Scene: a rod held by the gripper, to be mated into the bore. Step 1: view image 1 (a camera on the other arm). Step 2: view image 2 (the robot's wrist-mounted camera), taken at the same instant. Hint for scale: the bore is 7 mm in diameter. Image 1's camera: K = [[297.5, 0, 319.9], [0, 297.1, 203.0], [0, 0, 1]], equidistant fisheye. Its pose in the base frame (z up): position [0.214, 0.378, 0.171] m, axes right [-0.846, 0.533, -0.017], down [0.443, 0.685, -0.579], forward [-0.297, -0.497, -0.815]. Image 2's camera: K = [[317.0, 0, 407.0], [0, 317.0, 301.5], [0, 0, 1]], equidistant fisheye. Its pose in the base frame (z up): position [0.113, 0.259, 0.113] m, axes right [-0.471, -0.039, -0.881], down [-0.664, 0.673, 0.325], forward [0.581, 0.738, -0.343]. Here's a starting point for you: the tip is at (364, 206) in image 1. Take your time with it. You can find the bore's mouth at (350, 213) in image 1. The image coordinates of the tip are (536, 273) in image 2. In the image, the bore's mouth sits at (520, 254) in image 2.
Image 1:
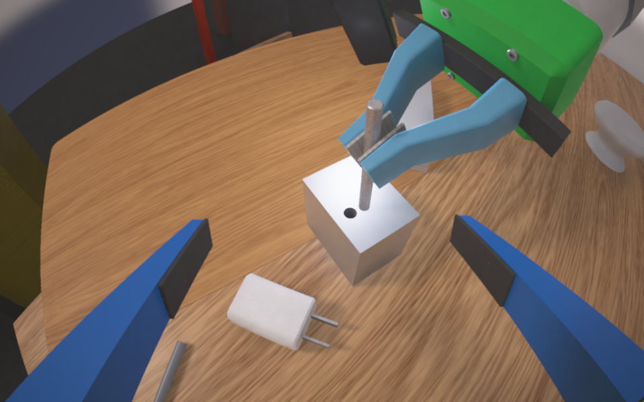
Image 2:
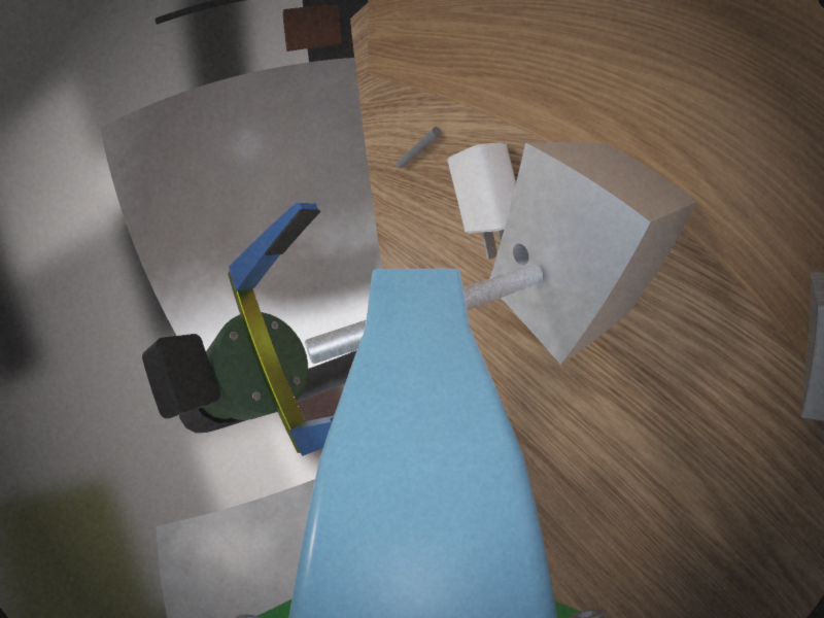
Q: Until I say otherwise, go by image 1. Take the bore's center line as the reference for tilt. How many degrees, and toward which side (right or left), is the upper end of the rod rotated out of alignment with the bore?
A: 2° to the left
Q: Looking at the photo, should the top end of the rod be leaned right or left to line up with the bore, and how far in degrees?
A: Right, 2°
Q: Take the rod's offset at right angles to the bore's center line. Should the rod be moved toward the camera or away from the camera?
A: toward the camera
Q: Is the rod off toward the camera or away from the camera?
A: away from the camera
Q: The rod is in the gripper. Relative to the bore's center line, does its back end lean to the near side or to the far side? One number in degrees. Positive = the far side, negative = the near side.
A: -3
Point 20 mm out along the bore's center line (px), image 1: (353, 188)
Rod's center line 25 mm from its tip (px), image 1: (367, 176)
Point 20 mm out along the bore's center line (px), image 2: (469, 272)
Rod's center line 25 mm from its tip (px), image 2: (466, 298)
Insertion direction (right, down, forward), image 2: [0.88, -0.32, 0.34]
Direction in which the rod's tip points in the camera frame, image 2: [0.91, -0.30, 0.29]
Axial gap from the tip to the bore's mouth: 0.0003 m
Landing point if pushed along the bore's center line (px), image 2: (537, 273)
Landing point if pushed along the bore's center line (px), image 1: (363, 207)
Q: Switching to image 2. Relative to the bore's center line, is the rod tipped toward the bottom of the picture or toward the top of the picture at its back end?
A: Up
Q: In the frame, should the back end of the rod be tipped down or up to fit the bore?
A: down
